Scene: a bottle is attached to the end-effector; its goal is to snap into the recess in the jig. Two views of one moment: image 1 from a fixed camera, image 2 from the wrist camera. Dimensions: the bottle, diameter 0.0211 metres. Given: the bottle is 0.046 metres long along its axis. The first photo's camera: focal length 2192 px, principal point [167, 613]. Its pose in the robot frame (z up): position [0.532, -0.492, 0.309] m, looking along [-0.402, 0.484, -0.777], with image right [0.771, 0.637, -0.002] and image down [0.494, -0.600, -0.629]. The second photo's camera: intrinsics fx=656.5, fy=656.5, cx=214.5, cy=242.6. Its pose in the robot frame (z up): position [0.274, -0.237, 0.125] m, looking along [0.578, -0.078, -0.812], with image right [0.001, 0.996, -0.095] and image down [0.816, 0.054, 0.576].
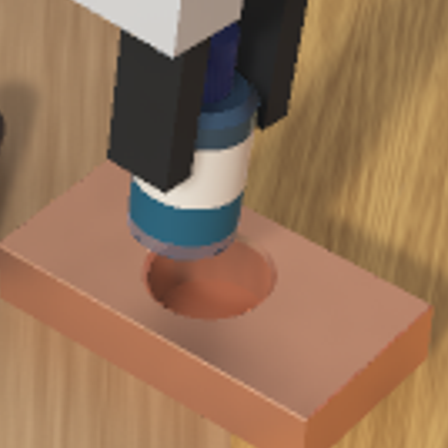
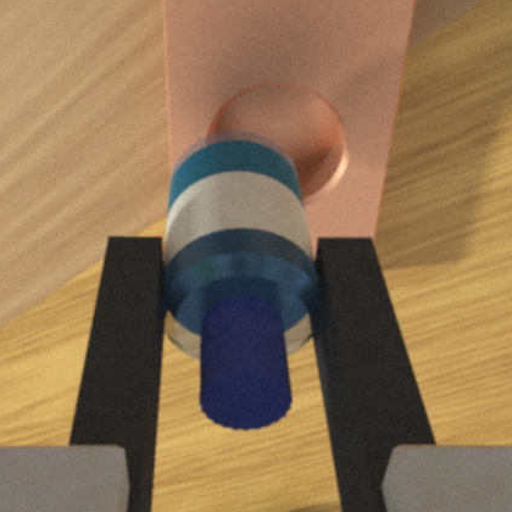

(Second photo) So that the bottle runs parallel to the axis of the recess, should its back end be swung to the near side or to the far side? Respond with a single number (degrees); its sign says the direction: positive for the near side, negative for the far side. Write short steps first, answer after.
If it were straight, the bottle would be seen about 30° from end-on
It's seen about 33° from end-on
Its back end leans 33 - 30 = 3° to the far side, so its leading end points to the near side
So: 3
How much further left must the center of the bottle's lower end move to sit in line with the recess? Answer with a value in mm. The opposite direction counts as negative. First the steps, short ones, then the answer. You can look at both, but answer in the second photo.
Leading end at [233, 180], recess at [276, 150]
Gap along the axis ≈ 14.6 mm
Pushed straight in, it lands at [239, 141]
Its miss has a component of 38.2 px left
Scale that way ≈ 5.38 px/mm
Offset = 38.2 / 5.38 = 7.1 mm
So: -7.1
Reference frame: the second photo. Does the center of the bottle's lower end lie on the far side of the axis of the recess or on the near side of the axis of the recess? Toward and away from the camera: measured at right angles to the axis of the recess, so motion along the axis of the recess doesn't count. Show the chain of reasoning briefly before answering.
The second photo: leading end at [233, 180], recess at [276, 150]
The first photo: leading end at [181, 232], recess at [209, 273]
Let g be the gap along the axis, d the offset away from the second photo's camera, and s the offset to the right in the second photo
s ≈ -7.1 mm
In the second photo it looks 5.2 mm out along the axis: 0.46 g + 0.89 d + 0.06 s = 5.2
In the first photo it looks 7.8 mm out along the axis: 0.74 g - 0.44 d + 0.51 s = 7.8
Solving: g = 14.7 mm, d = -1.3 mm
So: near side
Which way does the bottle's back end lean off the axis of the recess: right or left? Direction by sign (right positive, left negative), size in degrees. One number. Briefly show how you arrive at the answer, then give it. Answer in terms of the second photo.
Leading end at [233, 180]
30 mm back along its center line: [240, 305]
If it were straight, that would be at [217, 295]
The difference has a component of 24.0 px right
At about 7.61 px/mm, that's 24.0 / 7.61 = 3.2 mm
Its back end leans asin(3.2 / 30) = 6° that way, so its leading end points left
So: 6
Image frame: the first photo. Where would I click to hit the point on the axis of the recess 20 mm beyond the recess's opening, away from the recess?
[210, 195]
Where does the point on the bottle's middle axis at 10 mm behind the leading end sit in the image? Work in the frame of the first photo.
[186, 190]
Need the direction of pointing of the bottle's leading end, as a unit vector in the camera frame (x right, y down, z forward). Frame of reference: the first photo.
[-0.11, 0.66, 0.75]
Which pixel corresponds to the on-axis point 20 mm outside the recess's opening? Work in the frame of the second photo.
[274, 207]
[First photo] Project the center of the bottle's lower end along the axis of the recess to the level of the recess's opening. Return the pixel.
[180, 288]
